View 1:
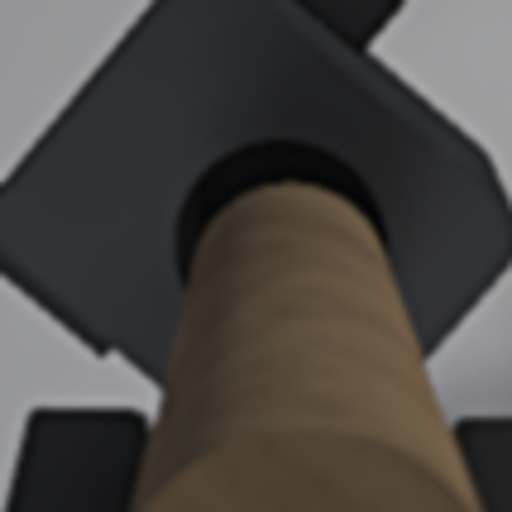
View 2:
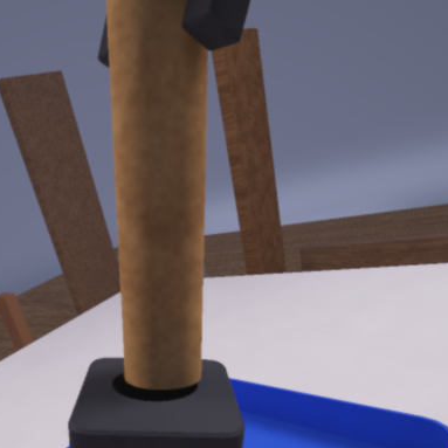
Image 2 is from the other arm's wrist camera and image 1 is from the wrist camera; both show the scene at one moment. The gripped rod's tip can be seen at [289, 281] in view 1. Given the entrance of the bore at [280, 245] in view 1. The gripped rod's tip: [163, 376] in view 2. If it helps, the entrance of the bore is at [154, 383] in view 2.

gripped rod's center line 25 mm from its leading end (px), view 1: [291, 322]
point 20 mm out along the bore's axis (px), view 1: [267, 273]
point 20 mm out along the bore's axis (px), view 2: [156, 313]
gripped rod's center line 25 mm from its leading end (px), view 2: [161, 287]
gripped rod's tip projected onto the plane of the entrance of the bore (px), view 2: [162, 378]
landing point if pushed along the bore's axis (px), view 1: [289, 280]
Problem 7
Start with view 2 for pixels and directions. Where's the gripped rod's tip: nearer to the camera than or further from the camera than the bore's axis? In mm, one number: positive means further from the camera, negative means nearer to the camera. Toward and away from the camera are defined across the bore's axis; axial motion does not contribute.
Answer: +3.4
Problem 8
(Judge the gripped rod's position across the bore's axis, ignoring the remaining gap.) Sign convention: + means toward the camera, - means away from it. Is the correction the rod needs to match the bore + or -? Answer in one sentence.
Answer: The correction is +.
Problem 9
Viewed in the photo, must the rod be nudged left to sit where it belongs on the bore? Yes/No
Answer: Yes
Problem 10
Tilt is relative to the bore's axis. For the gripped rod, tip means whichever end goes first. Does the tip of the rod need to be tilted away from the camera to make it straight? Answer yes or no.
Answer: yes
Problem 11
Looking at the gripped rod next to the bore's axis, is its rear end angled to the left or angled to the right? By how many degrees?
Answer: left, 2°
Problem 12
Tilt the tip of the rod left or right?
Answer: Left
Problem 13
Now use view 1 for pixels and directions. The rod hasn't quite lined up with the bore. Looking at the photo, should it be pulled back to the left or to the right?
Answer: It should be pulled back to the left.
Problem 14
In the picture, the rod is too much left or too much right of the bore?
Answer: Too much right
